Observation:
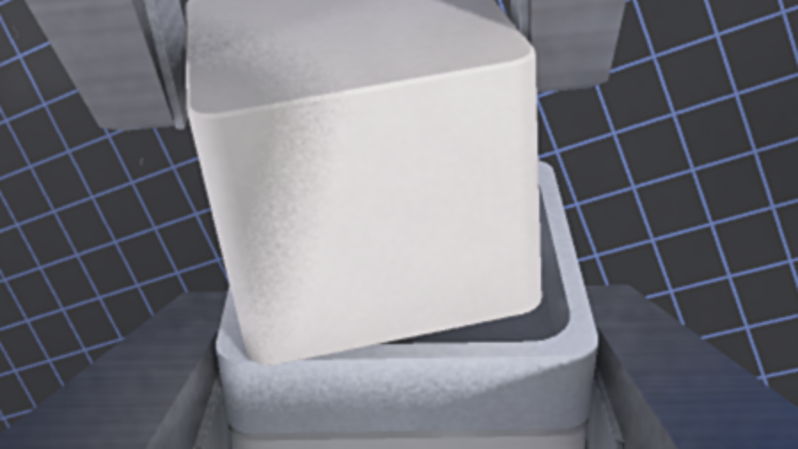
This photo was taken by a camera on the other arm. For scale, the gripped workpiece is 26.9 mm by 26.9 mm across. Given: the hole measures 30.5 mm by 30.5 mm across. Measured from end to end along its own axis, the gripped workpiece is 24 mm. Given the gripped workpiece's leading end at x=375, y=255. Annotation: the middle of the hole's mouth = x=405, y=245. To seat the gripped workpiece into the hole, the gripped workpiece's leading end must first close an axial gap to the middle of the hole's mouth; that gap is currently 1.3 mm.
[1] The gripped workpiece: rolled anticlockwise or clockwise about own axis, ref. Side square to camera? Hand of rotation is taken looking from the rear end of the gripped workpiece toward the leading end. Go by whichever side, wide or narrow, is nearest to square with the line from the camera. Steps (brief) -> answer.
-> Across its leading end, its midline runs from x=240, y=281 to x=506, y=229
Square to the camera, that would run from x=240, y=274 to x=509, y=236
So it's rolled about 5° anticlockwise
=> anticlockwise
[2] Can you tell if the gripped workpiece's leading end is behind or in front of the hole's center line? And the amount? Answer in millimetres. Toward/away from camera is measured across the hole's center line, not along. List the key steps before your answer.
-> Leading end at x=375, y=255, hole at x=405, y=245
Gap along the axis ≈ 1.3 mm
Pushed straight in, it lands at x=375, y=266
Its miss has a component of 19.4 px toward the viewer
Scale that way ≈ 5.78 px/mm
Offset = 19.4 / 5.78 = 3.4 mm
=> 3.4 mm in front
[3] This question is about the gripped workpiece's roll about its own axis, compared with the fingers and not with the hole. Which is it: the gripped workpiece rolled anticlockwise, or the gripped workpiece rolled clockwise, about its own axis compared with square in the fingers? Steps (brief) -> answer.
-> Across its leading end, its midline runs from x=240, y=281 to x=506, y=229
Square in the fingers, that would run from x=241, y=266 to x=510, y=243
So it's rolled about 11° anticlockwise
=> anticlockwise
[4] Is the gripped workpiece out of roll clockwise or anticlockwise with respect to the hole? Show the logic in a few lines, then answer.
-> Across its leading end, its midline runs from x=240, y=281 to x=506, y=229
Matched to the hole, that would run from x=241, y=266 to x=510, y=243
So it's rolled about 11° anticlockwise
=> anticlockwise
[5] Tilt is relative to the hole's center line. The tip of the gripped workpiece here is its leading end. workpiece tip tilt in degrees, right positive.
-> 5
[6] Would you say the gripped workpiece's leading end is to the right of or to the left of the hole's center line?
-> left
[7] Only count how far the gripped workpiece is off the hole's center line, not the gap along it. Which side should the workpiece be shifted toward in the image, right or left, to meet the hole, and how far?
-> Right, 3.1 mm
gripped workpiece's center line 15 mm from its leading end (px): x=356, y=121
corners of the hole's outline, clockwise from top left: x=272, y=172, x=535, y=167, x=577, y=341, x=237, y=346
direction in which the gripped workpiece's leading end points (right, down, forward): [0.10, 0.83, 0.54]
